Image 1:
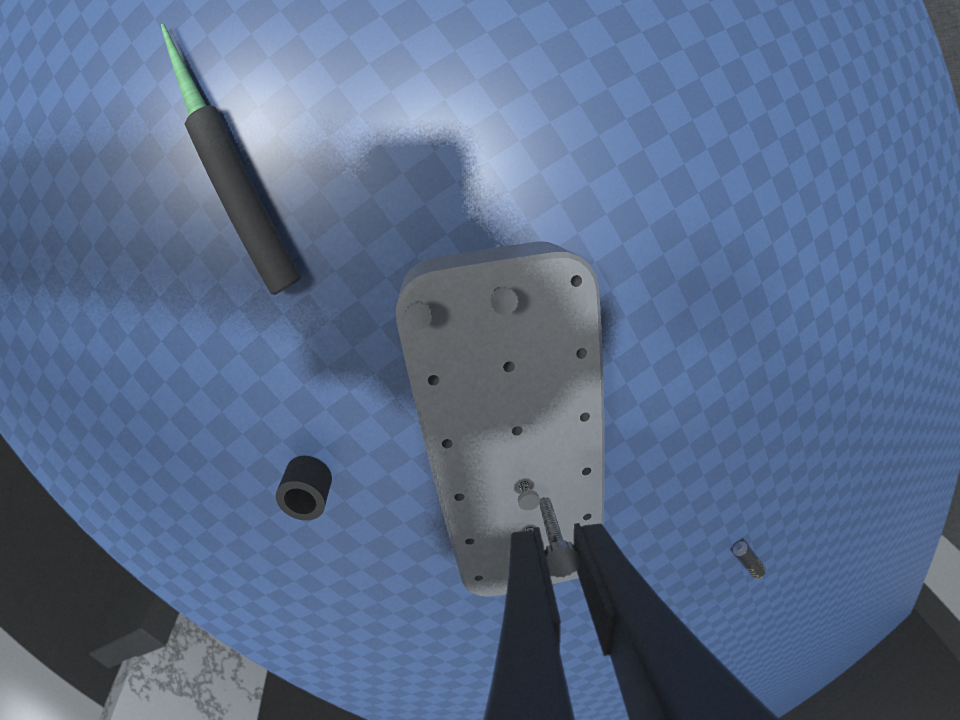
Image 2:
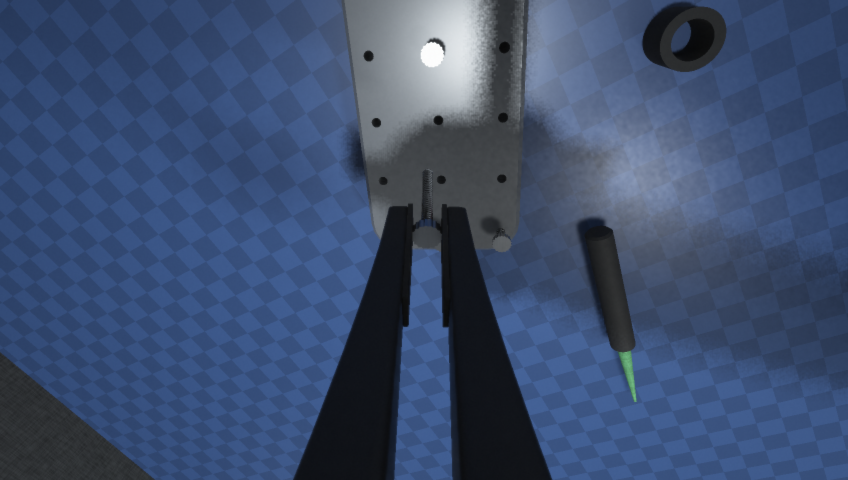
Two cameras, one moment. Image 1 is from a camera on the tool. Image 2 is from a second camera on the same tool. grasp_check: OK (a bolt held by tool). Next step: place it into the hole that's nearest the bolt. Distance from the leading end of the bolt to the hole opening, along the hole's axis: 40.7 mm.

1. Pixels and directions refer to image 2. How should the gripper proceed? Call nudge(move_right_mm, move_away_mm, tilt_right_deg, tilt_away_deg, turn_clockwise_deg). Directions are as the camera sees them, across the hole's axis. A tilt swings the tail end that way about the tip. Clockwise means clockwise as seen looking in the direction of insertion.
nudge(-2.0, -4.3, -9, -12, 0)
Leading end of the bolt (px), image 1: (544, 501)
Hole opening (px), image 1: (517, 430)
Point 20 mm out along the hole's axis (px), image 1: (530, 467)
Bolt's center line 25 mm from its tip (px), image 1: (561, 559)
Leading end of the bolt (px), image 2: (427, 172)
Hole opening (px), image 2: (438, 120)
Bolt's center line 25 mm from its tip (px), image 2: (426, 234)
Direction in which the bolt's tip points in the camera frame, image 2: [0.02, -0.66, 0.75]
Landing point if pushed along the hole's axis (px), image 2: (439, 133)
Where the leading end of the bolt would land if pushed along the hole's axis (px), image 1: (514, 418)
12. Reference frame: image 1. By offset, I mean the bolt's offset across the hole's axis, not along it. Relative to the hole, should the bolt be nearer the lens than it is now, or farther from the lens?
Farther
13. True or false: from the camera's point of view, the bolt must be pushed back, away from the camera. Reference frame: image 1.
True
